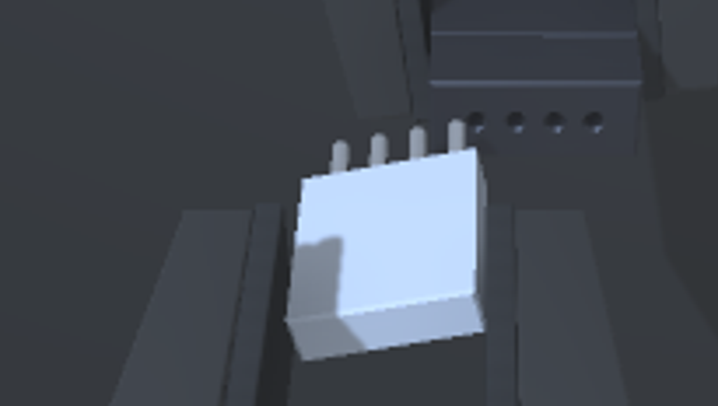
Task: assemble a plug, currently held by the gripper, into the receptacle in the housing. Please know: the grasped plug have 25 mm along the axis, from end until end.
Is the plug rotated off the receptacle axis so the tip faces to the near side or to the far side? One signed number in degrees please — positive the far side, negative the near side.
0

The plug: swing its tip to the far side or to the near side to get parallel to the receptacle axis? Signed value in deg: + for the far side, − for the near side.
0

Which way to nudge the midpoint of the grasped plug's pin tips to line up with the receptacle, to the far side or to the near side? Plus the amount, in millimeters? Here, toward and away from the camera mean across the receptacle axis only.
0.3 mm to the near side

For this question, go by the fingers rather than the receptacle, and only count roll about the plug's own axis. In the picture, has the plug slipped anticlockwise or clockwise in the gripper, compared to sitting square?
anticlockwise

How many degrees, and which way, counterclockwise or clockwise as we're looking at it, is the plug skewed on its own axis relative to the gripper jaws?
13 degrees counterclockwise

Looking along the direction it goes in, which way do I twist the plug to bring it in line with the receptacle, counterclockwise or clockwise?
Twist it 13° clockwise.

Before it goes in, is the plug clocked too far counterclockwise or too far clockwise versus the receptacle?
counterclockwise
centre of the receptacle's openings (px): x=535, y=121
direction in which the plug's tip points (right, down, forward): [0.00, -0.65, 0.76]
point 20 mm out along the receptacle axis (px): x=540, y=265
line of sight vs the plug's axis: 36°
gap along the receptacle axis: 2.3 mm
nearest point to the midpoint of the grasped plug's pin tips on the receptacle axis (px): x=535, y=136
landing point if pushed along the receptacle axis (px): x=399, y=122
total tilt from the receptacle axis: 0°
